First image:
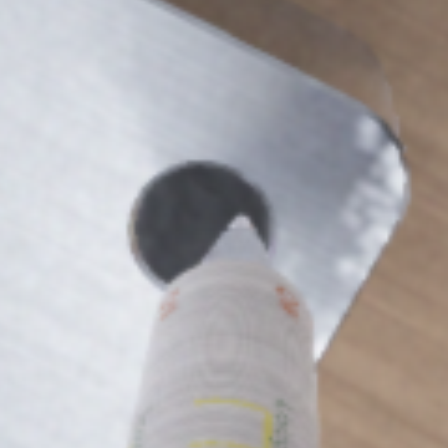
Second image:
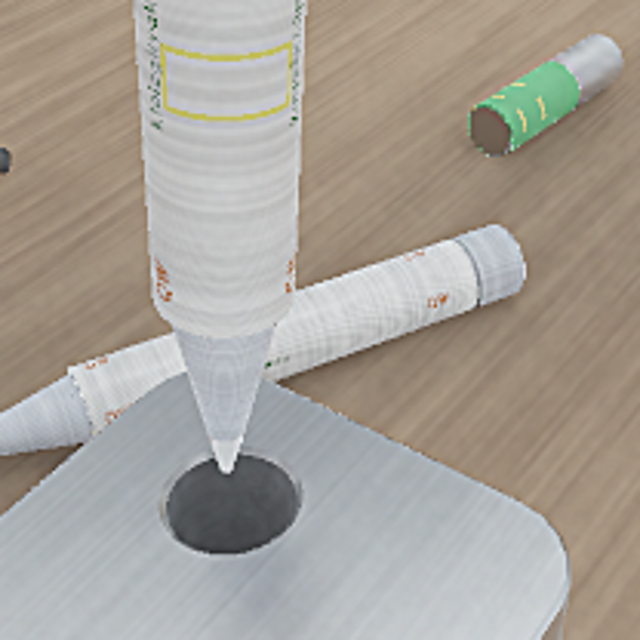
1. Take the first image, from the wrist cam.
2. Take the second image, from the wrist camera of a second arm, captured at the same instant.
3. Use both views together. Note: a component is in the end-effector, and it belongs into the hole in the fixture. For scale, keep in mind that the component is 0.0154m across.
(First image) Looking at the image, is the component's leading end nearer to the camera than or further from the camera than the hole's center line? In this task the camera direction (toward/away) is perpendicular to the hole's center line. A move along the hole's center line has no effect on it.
nearer
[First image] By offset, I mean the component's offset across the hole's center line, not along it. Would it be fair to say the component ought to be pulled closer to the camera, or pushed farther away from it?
pushed
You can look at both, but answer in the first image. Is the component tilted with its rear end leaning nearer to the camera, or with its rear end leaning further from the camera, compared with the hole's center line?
further
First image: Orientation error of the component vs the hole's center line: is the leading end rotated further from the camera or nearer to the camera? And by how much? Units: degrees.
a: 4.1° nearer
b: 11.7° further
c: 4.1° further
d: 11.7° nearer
a
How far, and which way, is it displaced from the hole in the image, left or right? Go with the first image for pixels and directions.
4.2 mm right
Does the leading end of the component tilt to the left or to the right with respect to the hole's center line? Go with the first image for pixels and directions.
left
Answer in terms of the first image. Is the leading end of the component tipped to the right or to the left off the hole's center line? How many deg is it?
2.5° left
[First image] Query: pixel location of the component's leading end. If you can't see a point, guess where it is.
(242, 221)
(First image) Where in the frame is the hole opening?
(202, 233)
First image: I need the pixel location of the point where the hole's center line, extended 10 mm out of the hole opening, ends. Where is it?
(194, 261)
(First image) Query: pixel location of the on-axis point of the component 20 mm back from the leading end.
(236, 296)
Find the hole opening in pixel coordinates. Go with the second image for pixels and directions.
(231, 498)
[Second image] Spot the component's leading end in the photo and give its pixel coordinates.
(226, 467)
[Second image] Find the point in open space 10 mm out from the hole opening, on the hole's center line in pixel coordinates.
(223, 442)
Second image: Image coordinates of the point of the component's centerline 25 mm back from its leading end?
(224, 314)
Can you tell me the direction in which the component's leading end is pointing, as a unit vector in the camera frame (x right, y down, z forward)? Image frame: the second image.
[-0.08, 0.75, 0.66]
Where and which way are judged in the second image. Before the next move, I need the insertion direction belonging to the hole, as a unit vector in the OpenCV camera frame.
[0.00, 0.74, 0.67]
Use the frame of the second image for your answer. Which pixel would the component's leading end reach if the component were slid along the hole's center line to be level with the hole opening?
(226, 469)
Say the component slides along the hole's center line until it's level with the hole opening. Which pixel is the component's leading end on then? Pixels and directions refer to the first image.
(242, 221)
